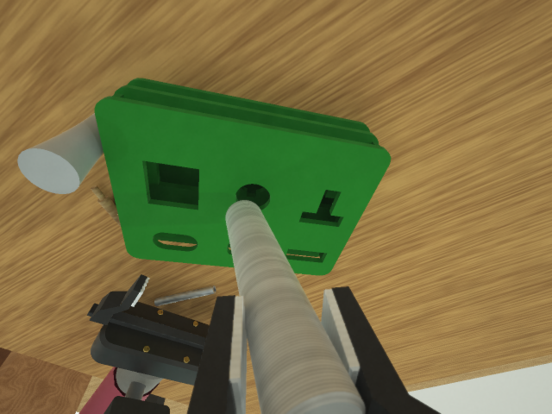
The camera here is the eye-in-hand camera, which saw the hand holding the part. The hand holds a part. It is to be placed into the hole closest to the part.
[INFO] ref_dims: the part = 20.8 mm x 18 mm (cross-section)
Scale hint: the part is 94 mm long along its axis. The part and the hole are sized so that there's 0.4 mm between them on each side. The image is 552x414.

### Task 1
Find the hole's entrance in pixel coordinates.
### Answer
(252, 198)
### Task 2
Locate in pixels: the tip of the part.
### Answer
(243, 216)
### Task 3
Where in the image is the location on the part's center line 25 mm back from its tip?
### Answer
(251, 240)
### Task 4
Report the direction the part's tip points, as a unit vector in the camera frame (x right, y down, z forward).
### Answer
[-0.25, -0.36, 0.90]
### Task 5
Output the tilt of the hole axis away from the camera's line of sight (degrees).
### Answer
37°
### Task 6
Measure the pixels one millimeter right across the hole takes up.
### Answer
1.9
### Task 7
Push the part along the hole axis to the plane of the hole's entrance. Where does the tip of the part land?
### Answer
(245, 199)
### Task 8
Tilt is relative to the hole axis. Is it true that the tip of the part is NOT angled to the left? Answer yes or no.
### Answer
no
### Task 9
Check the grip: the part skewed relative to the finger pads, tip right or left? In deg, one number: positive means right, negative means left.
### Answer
-10
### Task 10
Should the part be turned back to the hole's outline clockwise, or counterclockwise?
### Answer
clockwise
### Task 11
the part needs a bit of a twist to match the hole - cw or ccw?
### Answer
cw
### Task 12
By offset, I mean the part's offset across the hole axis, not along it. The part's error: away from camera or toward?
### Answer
Away from the camera.
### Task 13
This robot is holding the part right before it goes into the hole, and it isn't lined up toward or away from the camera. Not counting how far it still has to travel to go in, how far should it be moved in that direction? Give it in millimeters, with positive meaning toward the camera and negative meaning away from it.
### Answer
+1.3 mm
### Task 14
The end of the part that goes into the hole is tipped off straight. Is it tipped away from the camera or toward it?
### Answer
away
